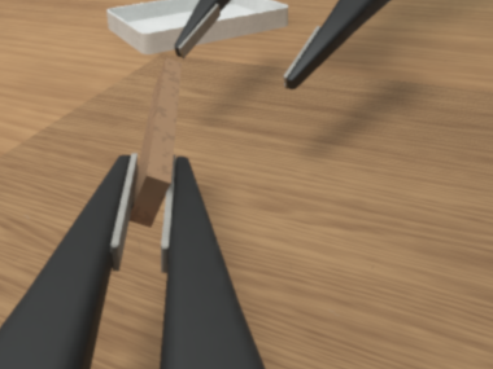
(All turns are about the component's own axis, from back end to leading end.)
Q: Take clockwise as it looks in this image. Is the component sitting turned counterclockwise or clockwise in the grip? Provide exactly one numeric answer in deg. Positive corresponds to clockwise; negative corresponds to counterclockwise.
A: 20
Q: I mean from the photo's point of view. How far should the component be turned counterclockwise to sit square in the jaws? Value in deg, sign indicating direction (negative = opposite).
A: 20
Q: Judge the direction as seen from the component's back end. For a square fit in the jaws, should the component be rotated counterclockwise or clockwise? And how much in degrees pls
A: Counterclockwise, 20°
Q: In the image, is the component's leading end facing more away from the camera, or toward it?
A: Away
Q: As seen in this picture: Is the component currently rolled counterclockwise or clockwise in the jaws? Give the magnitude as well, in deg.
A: Clockwise, 20°
